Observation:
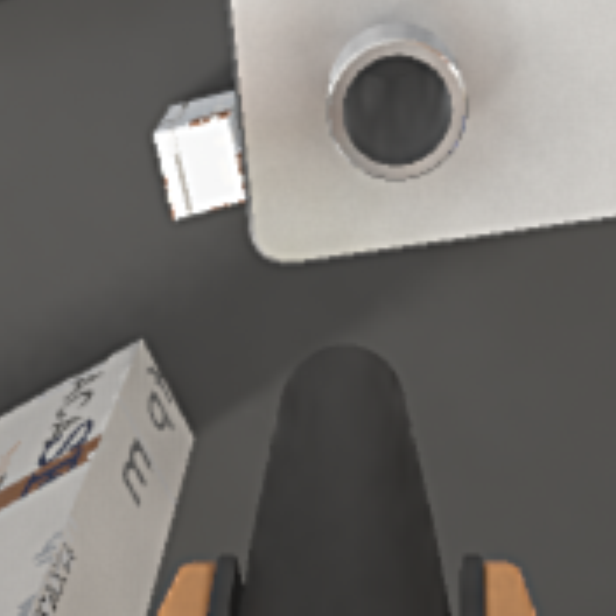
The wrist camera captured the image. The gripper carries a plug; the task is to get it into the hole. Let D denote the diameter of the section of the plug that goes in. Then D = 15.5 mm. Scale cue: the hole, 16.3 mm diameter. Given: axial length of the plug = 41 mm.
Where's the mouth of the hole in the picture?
[397, 110]
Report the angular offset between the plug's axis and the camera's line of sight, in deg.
28 degrees
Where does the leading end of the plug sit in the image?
[341, 412]
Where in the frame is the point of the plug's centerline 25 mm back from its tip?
[343, 594]
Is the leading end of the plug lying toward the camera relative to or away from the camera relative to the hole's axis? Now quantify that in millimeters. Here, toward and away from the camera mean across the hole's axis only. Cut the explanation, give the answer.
Away, 18.0 mm
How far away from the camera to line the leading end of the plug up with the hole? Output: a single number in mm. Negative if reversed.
-18.0
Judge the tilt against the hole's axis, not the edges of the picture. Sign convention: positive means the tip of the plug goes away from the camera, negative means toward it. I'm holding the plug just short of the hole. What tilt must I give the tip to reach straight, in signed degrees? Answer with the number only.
-6
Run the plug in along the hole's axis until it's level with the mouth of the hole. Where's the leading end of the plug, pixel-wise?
[349, 235]
